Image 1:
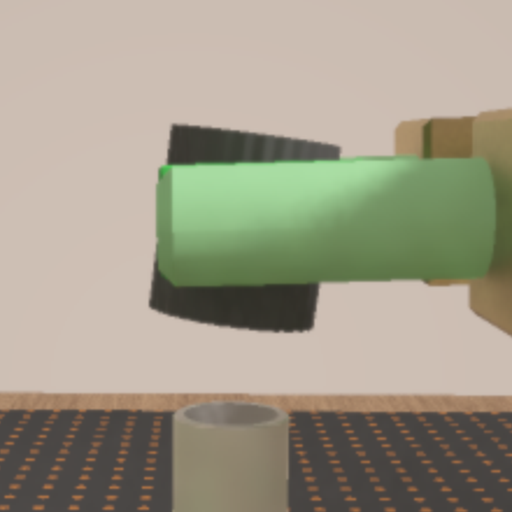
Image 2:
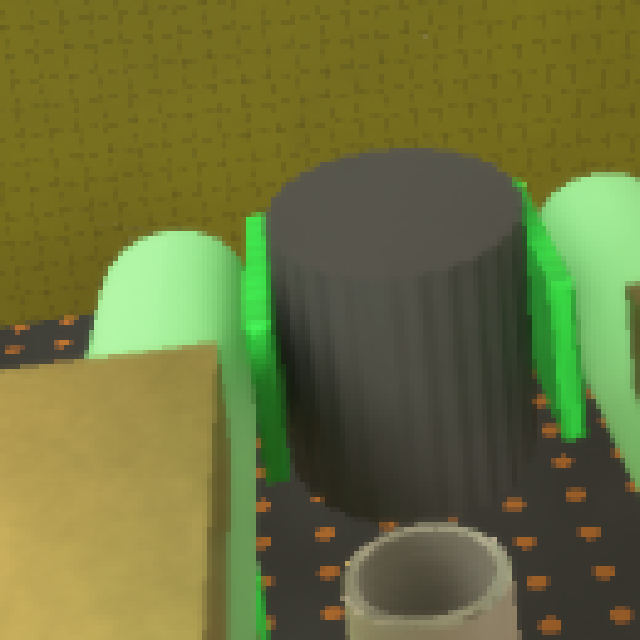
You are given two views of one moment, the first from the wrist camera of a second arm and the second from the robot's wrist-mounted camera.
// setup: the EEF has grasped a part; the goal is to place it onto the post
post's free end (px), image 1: x=231, y=413
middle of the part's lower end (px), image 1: x=230, y=316
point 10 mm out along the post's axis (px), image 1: x=232, y=329
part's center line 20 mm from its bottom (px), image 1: x=255, y=139
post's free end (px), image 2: x=426, y=572
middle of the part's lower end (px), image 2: x=413, y=440
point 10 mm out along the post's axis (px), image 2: x=413, y=459
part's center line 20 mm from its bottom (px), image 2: x=393, y=213
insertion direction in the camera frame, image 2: [0.10, 0.97, 0.22]
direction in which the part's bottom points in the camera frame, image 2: [0.08, 0.94, 0.34]
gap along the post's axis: 11.5 mm
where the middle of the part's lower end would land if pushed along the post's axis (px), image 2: x=428, y=570
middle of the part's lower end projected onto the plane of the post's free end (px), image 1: x=229, y=413
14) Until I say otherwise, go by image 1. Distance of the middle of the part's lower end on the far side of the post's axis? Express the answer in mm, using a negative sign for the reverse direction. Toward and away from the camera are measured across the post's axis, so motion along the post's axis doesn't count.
+0.2
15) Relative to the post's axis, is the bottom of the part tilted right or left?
left
